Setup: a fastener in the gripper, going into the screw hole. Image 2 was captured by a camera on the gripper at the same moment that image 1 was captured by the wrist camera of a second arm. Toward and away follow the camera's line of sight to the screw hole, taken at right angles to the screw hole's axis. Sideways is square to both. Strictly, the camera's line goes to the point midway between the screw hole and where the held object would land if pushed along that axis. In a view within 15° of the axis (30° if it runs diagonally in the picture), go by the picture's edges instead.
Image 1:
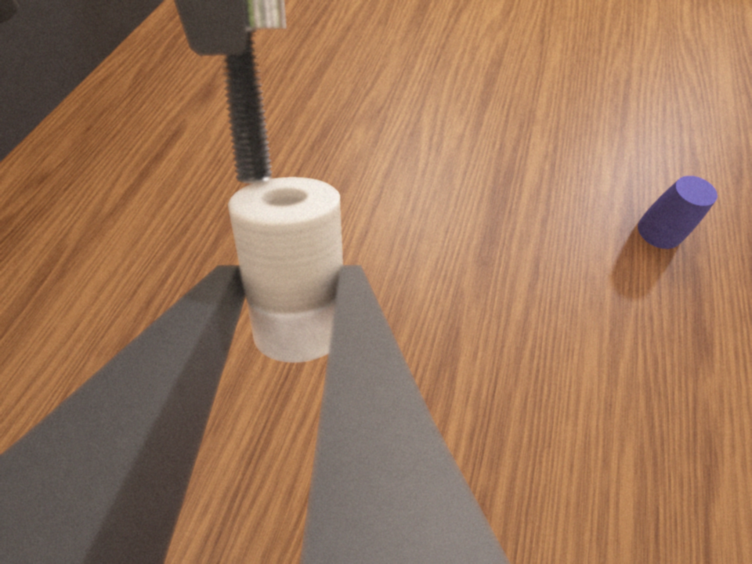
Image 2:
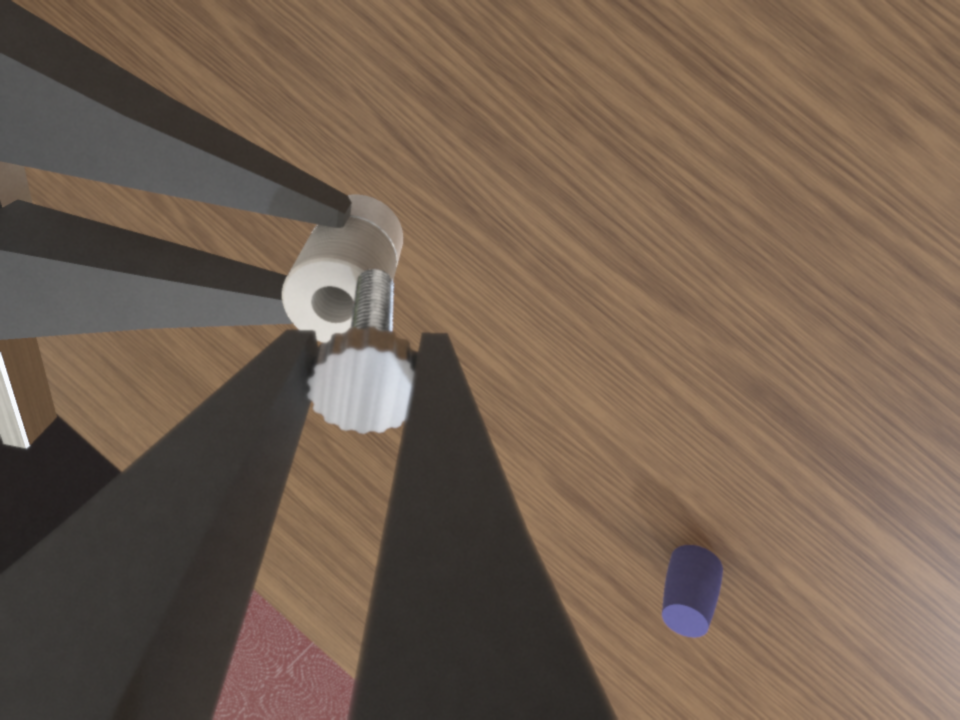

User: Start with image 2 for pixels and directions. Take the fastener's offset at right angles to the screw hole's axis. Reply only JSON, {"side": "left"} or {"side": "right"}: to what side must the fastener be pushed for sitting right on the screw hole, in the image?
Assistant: {"side": "left"}
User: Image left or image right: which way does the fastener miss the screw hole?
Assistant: Image right
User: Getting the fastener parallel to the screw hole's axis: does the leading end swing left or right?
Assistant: right
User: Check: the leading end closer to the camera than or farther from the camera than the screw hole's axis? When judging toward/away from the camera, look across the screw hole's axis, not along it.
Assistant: closer
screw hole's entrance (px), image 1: (284, 196)
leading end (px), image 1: (254, 178)
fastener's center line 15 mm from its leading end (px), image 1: (242, 80)
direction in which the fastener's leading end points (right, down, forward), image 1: [0.00, 0.89, 0.45]
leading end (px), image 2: (374, 283)
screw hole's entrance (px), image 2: (333, 305)
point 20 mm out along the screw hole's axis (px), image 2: (302, 381)
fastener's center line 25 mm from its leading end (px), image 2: (366, 385)
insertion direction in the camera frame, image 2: [0.01, -0.59, 0.80]
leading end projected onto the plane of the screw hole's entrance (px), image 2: (375, 282)
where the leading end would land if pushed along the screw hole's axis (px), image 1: (255, 181)
